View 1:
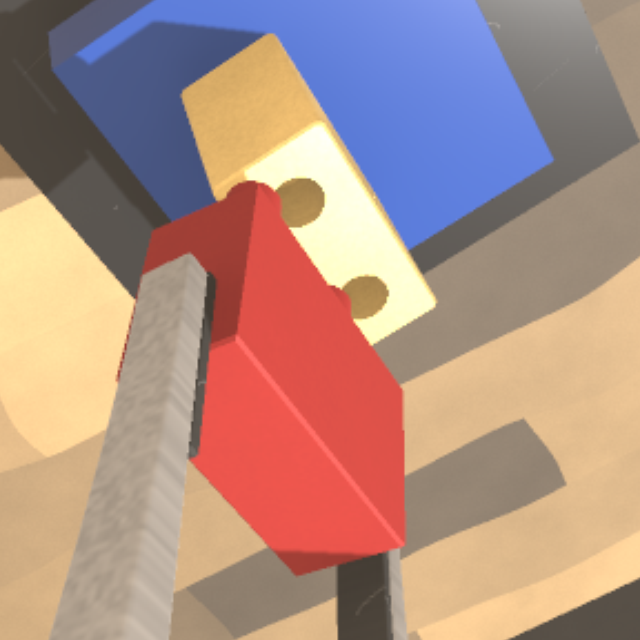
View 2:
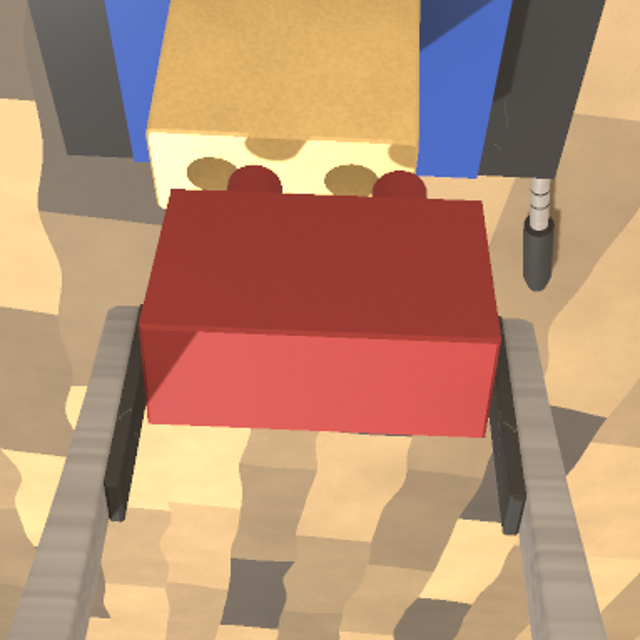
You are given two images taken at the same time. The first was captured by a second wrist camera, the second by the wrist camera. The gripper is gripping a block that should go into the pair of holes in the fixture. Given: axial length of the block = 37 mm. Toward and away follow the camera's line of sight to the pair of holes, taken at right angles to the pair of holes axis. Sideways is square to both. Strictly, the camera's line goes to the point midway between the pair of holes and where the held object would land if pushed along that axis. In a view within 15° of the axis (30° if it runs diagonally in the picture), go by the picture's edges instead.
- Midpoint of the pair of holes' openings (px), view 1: [331, 251]
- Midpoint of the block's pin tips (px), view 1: [290, 253]
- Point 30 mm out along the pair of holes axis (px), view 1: [392, 382]
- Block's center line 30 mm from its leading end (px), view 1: [274, 421]
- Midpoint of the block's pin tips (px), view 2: [327, 188]
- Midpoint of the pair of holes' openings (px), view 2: [282, 178]
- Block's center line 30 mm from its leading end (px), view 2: [319, 339]
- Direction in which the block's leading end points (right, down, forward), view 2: [0.04, -0.61, 0.79]
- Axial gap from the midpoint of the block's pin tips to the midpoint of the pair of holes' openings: 4.6 mm
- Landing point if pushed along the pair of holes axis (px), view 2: [328, 161]
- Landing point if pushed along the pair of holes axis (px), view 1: [283, 236]

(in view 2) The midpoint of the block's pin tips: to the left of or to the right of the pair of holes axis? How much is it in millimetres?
Right, 6.1 mm

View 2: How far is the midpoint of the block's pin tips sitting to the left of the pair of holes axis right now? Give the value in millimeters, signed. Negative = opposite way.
-6.1

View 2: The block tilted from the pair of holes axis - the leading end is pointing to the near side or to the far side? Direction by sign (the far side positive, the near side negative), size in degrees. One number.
+17

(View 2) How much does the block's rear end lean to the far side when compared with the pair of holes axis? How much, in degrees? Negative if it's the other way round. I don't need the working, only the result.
-17

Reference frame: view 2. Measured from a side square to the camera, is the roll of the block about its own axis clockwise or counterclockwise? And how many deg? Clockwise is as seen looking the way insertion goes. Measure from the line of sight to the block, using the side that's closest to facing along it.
Counterclockwise, 1 degree

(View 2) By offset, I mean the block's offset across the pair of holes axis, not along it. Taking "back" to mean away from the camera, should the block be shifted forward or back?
back

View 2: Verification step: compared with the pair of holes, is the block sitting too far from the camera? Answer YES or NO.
NO

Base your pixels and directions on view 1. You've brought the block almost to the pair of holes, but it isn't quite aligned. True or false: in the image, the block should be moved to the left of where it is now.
False

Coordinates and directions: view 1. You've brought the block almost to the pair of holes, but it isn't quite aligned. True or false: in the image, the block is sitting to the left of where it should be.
True

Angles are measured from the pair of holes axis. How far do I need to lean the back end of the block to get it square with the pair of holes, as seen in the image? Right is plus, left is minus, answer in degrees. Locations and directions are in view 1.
17°

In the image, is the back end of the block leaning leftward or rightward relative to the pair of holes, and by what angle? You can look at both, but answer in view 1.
Leftward, 17°

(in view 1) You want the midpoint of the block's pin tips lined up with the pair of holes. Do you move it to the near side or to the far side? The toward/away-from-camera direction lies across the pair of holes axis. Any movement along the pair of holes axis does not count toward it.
Far side

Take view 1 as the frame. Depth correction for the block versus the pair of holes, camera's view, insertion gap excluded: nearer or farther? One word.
farther
